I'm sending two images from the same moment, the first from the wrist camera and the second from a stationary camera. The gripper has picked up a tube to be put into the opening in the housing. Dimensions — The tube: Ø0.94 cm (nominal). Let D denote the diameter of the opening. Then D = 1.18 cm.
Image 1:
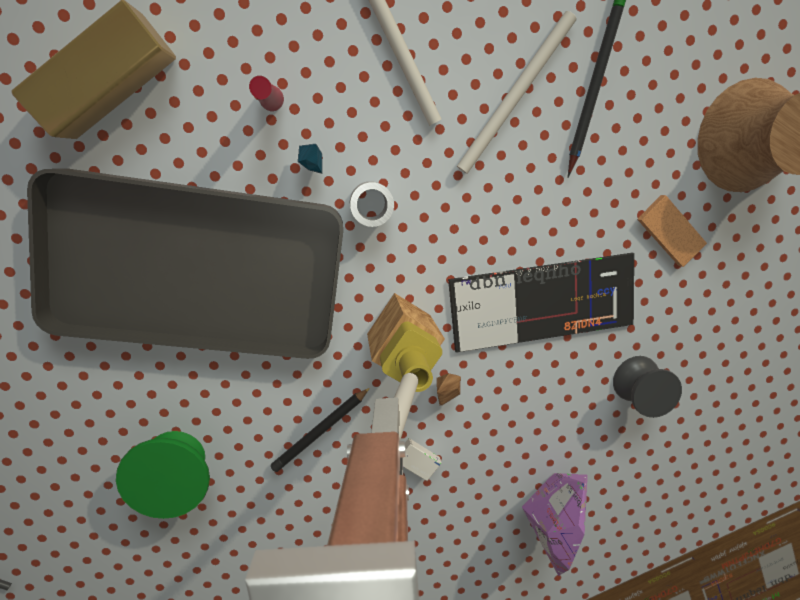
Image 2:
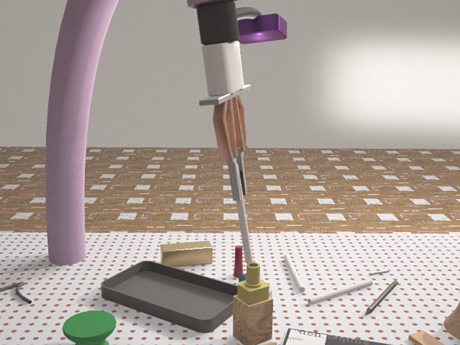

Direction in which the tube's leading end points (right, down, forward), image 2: [0.16, 0.99, 0.03]
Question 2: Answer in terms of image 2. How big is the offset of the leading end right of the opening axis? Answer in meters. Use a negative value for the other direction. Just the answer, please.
-0.005
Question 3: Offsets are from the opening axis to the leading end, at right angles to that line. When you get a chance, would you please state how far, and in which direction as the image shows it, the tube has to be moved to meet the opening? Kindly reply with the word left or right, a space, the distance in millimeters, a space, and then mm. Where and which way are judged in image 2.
right 5 mm
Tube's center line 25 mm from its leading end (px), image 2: [246, 242]
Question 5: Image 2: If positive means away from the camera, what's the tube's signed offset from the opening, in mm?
+1 mm
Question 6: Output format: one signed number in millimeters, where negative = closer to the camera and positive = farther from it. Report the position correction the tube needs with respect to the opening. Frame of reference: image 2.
-1
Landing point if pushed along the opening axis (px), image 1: [409, 379]
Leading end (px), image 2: [249, 262]
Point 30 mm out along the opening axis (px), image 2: [253, 241]
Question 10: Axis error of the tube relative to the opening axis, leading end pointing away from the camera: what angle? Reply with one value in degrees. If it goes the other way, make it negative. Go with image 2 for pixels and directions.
-12
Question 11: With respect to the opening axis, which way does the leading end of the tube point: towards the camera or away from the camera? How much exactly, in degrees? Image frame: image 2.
12° towards
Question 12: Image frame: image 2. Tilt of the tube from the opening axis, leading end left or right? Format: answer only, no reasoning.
Right
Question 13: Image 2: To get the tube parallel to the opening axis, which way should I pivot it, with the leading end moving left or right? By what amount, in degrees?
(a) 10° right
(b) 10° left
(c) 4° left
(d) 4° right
b
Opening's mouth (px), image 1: [418, 378]
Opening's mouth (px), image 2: [253, 264]
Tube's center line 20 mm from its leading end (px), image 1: [406, 391]
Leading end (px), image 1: [409, 381]
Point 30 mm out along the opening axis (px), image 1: [427, 402]
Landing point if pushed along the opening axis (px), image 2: [249, 264]
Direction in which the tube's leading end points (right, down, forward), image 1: [0.12, -0.13, 0.98]
